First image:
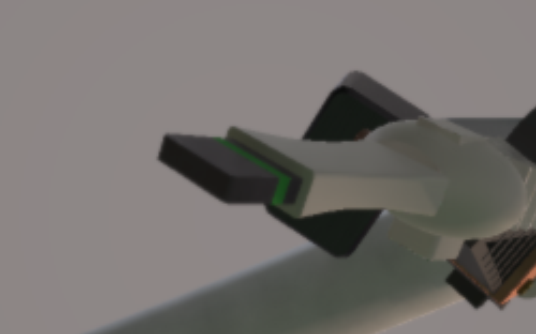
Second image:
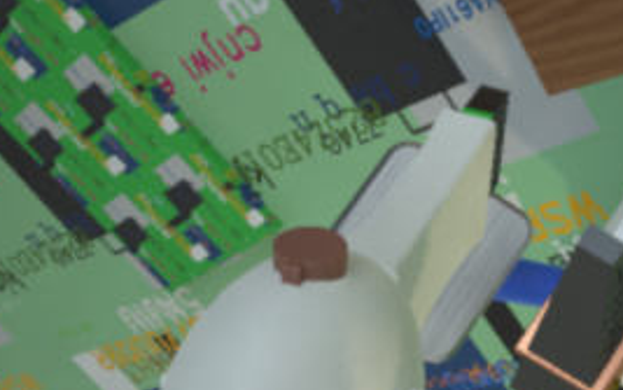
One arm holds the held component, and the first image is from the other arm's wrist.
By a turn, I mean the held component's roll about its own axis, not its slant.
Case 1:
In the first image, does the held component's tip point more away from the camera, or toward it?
toward
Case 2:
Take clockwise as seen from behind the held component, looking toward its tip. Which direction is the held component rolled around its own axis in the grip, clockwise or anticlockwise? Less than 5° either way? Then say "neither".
clockwise
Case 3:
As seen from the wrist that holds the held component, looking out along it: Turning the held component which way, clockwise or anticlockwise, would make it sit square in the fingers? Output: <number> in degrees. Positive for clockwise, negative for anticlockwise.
-17
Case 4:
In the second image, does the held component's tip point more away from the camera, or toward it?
away
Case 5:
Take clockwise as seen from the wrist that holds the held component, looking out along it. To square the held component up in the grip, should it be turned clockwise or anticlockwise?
anticlockwise
